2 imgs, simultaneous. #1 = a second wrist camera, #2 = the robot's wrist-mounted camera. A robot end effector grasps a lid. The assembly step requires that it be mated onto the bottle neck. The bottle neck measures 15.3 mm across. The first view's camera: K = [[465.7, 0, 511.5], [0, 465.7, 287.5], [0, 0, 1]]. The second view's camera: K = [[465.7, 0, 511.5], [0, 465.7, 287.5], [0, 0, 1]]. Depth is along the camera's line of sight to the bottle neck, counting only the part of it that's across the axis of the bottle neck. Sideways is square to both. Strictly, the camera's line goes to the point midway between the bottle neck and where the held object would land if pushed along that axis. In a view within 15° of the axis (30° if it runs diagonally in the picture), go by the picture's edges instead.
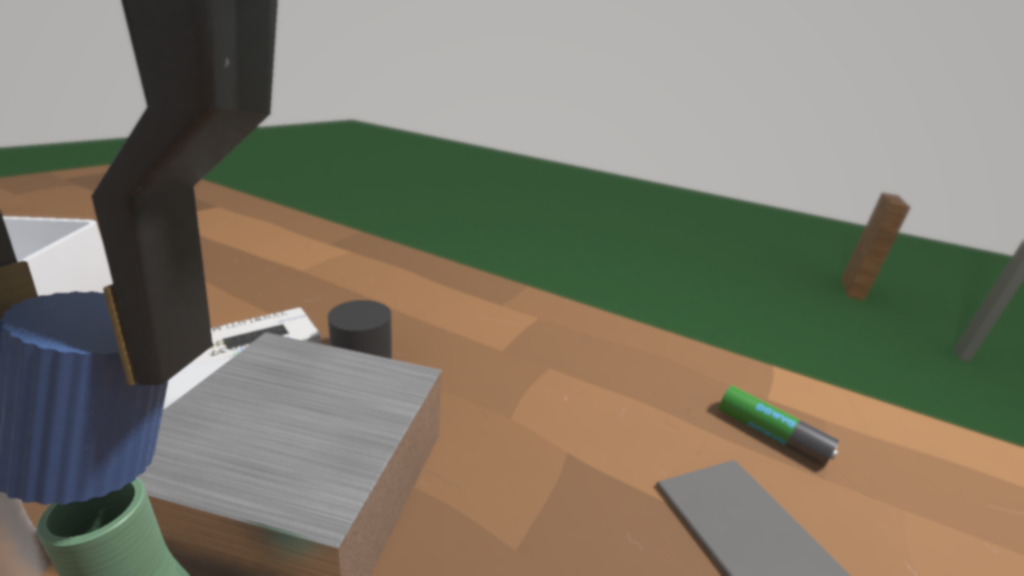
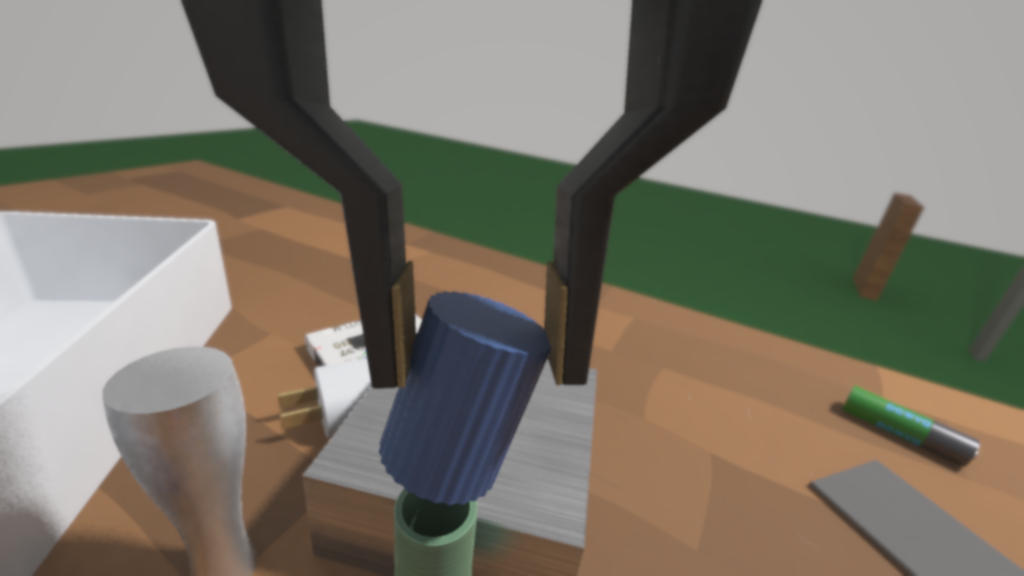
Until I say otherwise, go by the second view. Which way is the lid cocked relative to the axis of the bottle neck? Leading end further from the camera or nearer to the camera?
nearer

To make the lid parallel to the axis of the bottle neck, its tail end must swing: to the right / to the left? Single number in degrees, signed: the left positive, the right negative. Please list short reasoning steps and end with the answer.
Leading end at (438, 457)
20 mm back along its center line: (476, 360)
If it were straight, that would be at (442, 366)
The difference has a component of 33.8 px to the right
At about 6.2 px/mm, that's 33.8 / 6.2 = 5.5 mm
Its tail end leans asin(5.5 / 20) = 16° that way, so its leading end points to the left
=> 16

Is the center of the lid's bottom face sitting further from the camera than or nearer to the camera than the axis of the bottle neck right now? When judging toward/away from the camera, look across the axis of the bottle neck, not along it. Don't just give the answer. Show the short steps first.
The second view: leading end at (438, 457), bottle neck at (436, 506)
The first view: leading end at (79, 457), bottle neck at (92, 506)
Let g be the gap along the axis, d the offset away from the second view's camera, and s the offset to the right in the second view
s ≈ 0.1 mm
In the second view it looks 7.7 mm out along the axis: 0.62 g + 0.79 d = 7.7
In the first view it looks 0.9 mm across the axis (right is positive): 0.69 d + 0.72 s = 0.9
Solving: g = 10.9 mm, d = 1.2 mm
=> further

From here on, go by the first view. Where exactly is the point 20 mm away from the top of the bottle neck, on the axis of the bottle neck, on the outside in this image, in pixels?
(56, 424)

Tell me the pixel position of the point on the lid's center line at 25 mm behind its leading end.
(96, 334)

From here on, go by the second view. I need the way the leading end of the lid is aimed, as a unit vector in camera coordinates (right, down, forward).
[-0.35, 0.90, 0.25]

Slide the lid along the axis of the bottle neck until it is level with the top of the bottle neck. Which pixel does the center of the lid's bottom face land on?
(437, 500)

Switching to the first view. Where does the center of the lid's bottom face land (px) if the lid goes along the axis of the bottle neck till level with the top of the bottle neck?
(97, 500)
